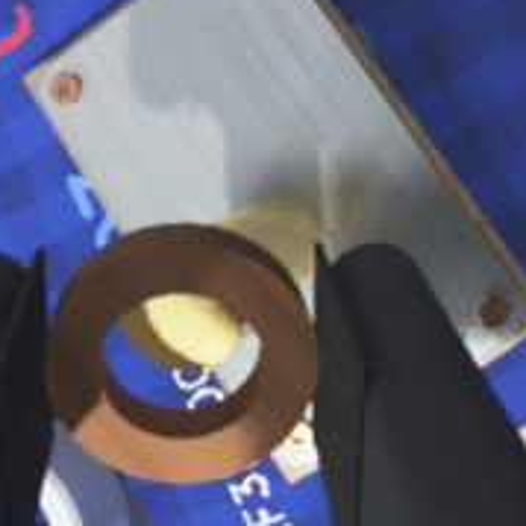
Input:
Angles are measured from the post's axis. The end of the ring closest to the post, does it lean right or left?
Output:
It leans left.
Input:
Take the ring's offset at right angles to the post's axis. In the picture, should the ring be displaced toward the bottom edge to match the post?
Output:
No
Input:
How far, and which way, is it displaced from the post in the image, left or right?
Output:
1.8 mm right
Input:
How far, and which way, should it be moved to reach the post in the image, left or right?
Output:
1.8 mm left
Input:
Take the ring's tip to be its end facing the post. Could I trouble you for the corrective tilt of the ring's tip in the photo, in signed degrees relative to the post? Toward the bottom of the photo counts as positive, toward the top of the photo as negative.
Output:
+12°
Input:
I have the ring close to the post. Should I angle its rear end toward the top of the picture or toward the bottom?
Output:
Top
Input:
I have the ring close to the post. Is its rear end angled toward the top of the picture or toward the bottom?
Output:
Bottom
